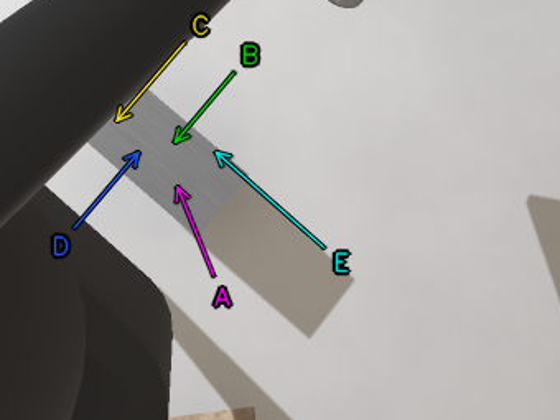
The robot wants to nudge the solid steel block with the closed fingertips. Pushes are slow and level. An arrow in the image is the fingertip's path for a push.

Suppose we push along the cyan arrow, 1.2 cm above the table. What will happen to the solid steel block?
It slides, and turns counterclockwise by about 15° (seen from above).
